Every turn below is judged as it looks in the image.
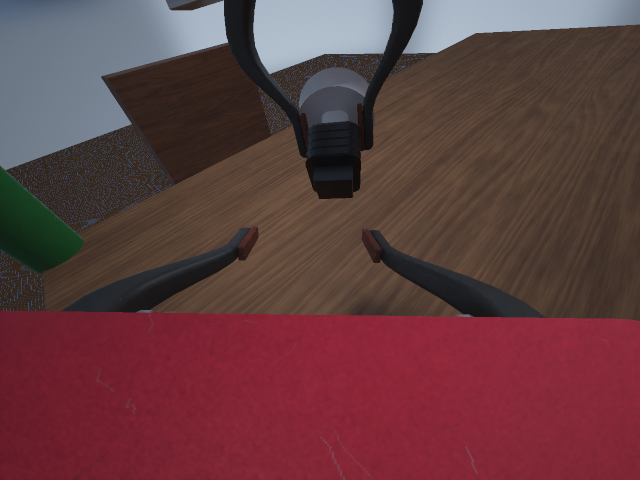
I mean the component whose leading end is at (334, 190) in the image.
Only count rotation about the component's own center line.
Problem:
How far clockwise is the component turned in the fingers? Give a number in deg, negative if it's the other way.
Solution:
5
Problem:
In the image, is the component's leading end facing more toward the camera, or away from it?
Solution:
toward
